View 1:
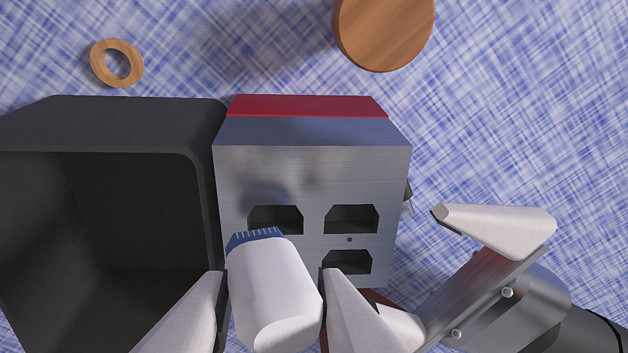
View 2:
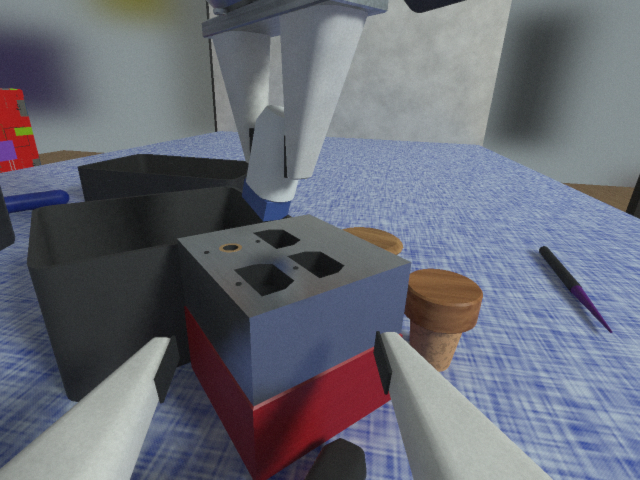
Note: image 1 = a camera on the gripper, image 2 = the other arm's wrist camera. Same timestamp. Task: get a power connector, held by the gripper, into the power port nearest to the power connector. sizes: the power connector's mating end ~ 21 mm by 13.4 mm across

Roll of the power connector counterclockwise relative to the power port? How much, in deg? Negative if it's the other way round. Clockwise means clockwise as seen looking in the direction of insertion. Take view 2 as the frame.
0

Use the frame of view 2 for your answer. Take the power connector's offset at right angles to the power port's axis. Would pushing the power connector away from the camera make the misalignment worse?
Yes

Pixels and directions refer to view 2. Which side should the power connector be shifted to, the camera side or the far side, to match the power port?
The camera side, 5 mm.

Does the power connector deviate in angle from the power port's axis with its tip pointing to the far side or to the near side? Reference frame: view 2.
far side

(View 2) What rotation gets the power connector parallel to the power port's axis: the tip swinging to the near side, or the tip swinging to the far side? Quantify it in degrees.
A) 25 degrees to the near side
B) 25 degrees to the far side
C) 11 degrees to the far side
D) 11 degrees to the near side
D

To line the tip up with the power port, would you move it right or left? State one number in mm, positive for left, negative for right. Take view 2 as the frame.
-5

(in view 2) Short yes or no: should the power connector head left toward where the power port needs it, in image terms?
No

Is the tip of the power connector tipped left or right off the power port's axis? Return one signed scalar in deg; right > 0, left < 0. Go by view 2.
-11

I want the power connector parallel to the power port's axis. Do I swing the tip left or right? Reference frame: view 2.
right

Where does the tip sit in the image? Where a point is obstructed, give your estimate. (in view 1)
(256, 245)

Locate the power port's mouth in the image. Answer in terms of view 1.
(275, 220)

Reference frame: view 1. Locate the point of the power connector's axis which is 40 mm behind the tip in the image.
(287, 334)

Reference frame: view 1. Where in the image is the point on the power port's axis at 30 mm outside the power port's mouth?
(273, 278)

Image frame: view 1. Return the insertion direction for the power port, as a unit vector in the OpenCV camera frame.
[-0.07, -0.47, 0.88]

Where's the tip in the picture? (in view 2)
(266, 207)

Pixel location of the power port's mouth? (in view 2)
(278, 237)

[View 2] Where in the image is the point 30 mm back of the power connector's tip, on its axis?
(279, 140)

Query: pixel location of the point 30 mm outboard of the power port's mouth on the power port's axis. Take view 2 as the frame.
(277, 168)

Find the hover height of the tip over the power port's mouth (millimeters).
12 mm

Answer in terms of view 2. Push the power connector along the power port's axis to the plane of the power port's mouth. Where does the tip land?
(266, 233)

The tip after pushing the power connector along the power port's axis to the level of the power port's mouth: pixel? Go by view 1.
(258, 225)

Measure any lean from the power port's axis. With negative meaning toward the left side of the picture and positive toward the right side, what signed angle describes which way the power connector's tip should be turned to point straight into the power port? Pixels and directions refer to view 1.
+15°

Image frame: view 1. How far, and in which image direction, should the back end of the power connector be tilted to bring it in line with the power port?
15° to the left
